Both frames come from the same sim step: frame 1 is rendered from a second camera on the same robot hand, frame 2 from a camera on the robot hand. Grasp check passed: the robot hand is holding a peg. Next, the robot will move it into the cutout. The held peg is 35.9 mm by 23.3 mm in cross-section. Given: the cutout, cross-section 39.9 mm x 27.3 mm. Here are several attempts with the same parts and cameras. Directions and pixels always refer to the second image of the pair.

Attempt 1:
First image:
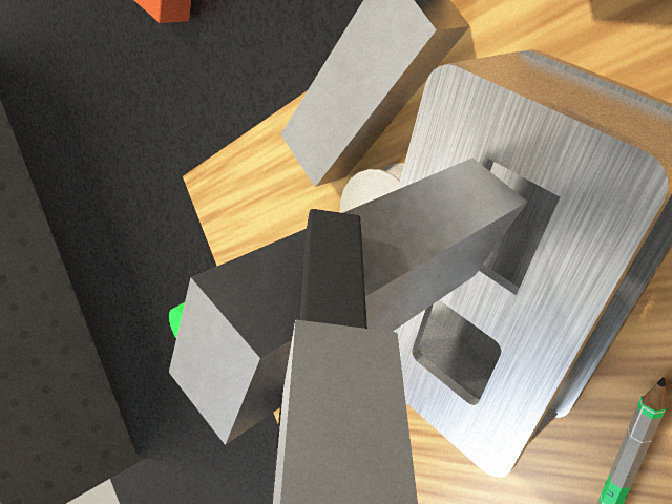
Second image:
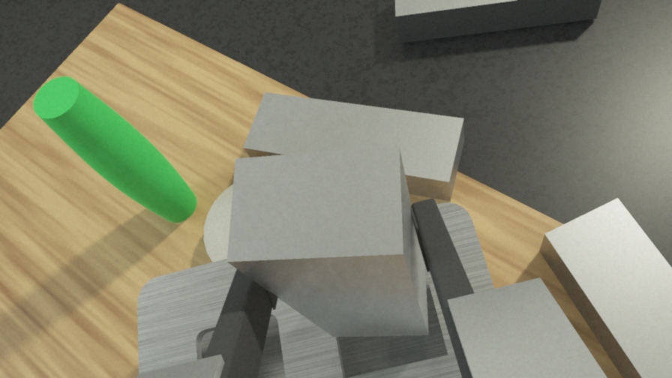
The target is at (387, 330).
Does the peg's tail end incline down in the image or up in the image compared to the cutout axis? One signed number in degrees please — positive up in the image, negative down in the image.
-3
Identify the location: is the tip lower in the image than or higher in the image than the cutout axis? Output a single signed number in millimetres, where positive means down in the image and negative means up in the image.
-9.0
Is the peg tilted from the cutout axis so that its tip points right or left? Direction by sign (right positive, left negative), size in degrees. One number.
-1
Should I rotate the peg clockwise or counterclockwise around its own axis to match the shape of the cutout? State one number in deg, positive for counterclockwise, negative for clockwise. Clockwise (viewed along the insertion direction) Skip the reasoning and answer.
12
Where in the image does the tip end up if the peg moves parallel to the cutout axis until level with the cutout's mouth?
(381, 307)
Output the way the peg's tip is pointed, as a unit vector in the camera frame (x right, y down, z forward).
[0.19, 0.37, 0.91]

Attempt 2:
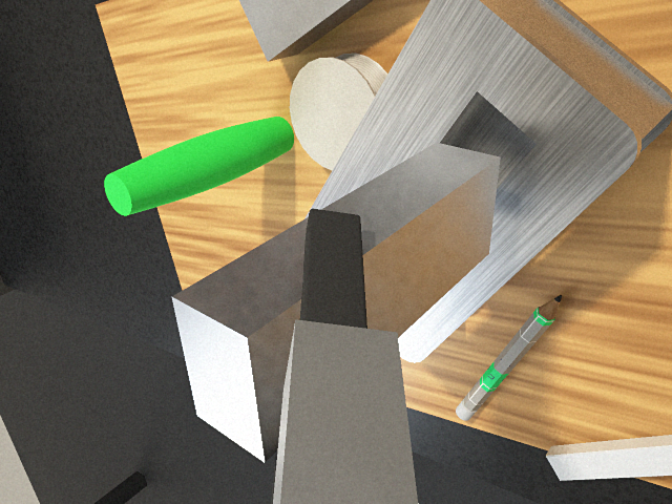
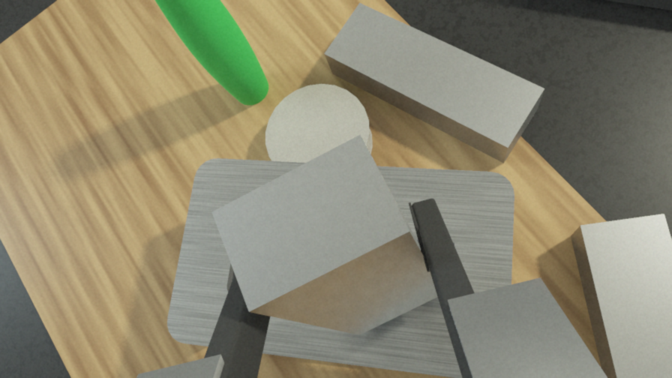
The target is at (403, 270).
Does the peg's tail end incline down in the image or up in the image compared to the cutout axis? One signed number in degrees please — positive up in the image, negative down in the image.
0
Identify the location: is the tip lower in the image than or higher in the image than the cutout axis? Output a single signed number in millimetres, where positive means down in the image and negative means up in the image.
8.6
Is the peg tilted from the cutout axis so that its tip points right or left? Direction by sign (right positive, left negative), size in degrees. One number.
3
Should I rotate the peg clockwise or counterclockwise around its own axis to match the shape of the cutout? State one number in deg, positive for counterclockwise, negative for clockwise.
-31
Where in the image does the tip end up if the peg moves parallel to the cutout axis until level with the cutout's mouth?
(392, 291)
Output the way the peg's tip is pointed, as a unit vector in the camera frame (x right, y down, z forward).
[0.24, 0.28, 0.93]

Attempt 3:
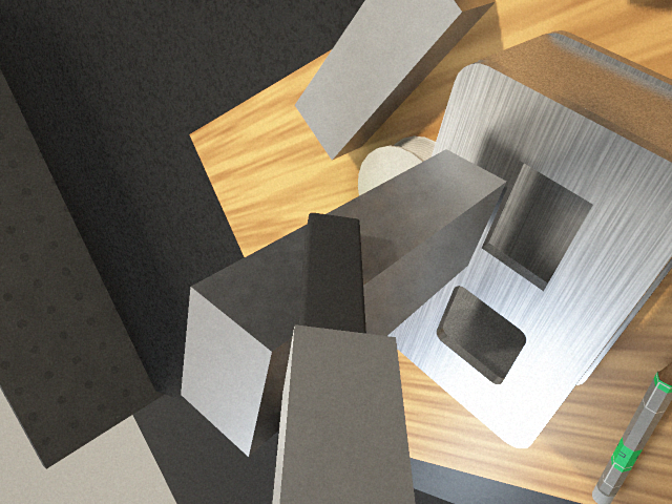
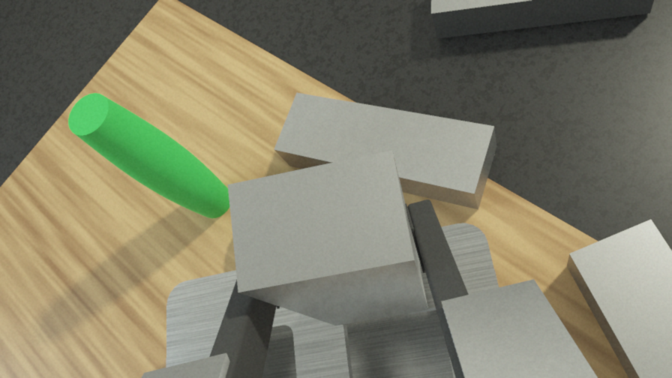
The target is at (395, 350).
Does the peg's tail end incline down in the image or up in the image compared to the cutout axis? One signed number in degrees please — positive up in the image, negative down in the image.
-5
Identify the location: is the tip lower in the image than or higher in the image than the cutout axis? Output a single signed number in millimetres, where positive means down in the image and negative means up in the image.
-22.5
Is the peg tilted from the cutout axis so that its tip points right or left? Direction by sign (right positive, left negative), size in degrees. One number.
-7
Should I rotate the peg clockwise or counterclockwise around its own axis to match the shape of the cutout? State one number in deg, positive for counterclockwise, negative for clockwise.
-1
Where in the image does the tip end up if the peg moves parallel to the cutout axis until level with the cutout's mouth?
(383, 293)
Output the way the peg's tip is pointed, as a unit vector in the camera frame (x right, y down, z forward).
[0.18, 0.29, 0.94]
